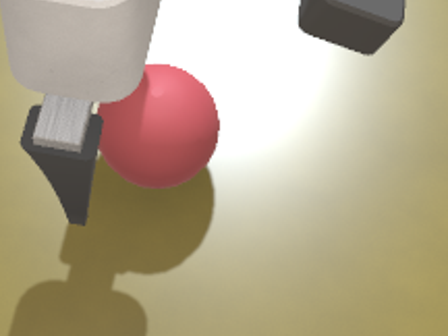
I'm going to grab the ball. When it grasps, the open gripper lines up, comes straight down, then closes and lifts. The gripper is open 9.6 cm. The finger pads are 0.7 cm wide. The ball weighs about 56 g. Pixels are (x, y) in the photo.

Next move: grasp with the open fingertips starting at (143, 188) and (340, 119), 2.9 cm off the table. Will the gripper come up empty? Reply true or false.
true
